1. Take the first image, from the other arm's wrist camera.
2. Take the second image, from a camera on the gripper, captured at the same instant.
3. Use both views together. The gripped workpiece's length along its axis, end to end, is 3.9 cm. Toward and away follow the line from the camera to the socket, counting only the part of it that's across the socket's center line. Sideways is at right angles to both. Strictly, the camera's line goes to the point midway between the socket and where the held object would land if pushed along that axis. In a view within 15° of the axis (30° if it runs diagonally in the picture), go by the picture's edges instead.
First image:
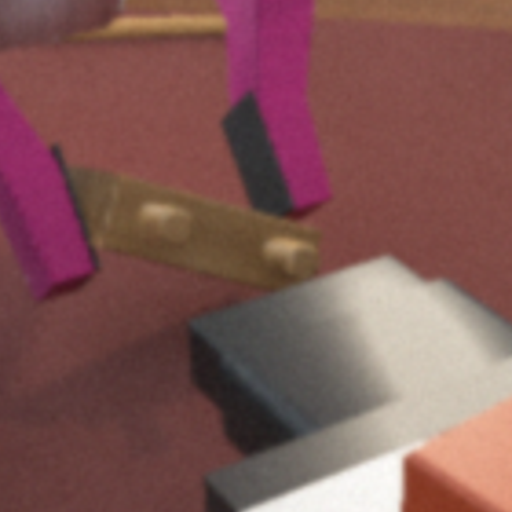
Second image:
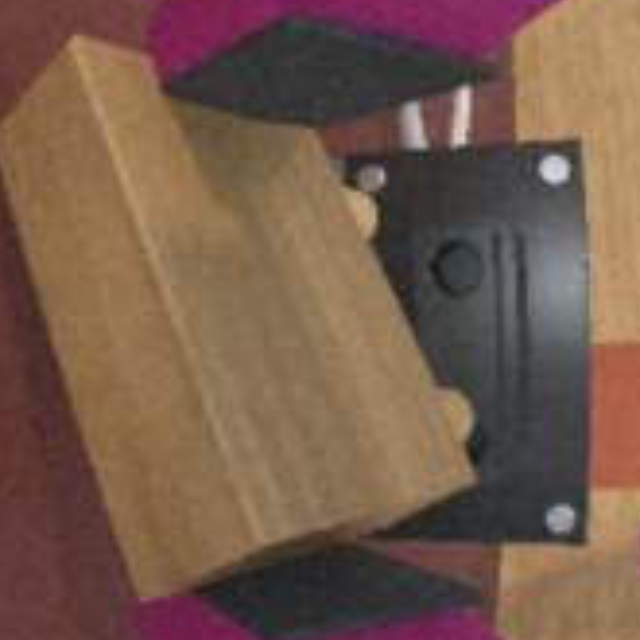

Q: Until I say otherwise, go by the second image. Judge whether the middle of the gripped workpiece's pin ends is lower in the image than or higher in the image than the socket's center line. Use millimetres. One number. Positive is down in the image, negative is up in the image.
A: -6.4
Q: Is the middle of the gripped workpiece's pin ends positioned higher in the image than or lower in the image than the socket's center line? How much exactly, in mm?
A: higher, 6.4 mm
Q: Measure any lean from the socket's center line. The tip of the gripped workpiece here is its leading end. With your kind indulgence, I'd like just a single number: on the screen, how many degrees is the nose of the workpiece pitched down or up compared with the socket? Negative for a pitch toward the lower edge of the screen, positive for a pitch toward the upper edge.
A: -3.1°
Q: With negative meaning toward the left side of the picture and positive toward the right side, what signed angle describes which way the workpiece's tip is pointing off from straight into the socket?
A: +19.2°
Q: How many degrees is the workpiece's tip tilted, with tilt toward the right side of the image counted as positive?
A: 19.2°
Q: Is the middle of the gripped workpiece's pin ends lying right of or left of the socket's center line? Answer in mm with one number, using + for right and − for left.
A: -2.4
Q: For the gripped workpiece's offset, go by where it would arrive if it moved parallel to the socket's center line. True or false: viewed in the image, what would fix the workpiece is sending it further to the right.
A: True
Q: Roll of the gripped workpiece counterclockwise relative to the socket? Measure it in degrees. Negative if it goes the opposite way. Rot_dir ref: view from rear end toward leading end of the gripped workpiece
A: 27.9
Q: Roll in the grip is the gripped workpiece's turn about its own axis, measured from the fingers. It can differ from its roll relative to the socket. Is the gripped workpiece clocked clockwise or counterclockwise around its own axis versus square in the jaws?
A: counterclockwise
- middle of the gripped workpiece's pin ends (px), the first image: (242,246)
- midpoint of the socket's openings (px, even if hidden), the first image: (294,318)
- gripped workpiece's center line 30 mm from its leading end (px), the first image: (174,228)
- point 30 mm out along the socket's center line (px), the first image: (192,234)
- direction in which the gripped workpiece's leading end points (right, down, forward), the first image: [0.49, 0.18, -0.85]
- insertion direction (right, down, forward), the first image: [0.57, 0.46, -0.68]
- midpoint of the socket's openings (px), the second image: (456,357)
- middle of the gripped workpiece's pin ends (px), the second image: (400,315)
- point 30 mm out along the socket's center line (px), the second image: (415,384)
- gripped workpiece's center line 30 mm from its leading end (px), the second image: (192,306)
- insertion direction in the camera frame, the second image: [0.38, -0.08, 0.92]
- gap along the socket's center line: 25.8 mm
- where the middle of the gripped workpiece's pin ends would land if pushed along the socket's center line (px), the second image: (439,307)
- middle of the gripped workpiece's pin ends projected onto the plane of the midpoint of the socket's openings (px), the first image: (333,318)
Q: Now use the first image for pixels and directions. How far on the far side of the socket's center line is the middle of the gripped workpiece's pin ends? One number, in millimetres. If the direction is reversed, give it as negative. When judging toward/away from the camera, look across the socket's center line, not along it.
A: 5.9
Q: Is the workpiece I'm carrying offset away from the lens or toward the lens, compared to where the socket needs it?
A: It's offset away from the lens.
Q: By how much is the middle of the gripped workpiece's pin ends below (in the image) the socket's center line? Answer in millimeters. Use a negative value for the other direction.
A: -3.5
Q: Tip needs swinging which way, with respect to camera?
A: Away from the camera.
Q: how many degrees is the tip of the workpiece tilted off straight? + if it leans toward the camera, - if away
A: +17.2°
